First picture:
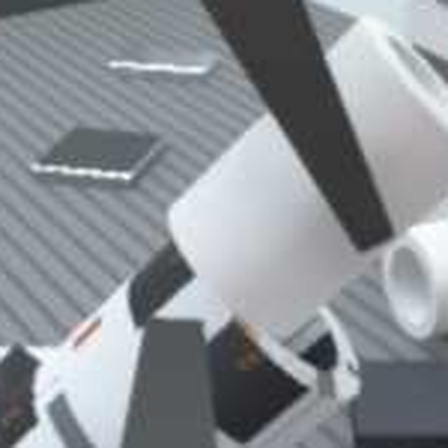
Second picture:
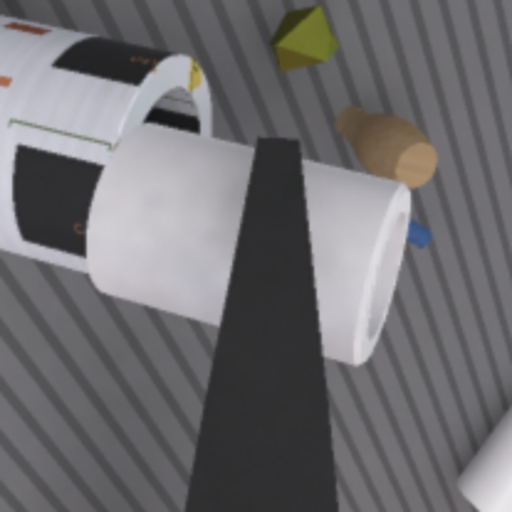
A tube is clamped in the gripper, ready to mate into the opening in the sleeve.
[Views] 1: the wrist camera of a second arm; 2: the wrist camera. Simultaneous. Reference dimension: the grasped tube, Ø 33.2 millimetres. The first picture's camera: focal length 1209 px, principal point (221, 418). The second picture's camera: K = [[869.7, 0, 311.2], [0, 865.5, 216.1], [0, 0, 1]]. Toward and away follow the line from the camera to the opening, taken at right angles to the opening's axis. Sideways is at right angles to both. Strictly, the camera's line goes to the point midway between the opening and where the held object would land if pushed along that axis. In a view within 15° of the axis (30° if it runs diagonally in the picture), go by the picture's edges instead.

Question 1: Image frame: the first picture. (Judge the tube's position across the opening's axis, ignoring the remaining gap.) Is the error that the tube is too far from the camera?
No
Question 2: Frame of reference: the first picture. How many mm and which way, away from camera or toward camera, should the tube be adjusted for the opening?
8.0 mm away from the camera.
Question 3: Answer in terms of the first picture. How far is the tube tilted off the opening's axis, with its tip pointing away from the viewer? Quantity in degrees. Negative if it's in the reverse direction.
0
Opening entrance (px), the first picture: (279, 302)
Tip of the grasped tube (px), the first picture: (232, 269)
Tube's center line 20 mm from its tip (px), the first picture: (308, 199)
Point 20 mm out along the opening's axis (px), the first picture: (354, 235)
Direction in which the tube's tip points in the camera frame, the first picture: [-0.69, 0.59, 0.41]
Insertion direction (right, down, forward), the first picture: [-0.69, 0.59, 0.41]
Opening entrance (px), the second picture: (164, 172)
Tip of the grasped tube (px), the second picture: (132, 209)
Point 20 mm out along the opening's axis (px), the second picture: (257, 195)
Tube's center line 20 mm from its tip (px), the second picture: (230, 234)
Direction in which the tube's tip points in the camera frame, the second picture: [-0.94, -0.24, 0.22]
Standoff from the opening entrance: 0.1 mm
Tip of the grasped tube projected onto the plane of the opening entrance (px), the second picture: (131, 208)
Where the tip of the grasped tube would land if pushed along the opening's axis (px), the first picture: (232, 270)
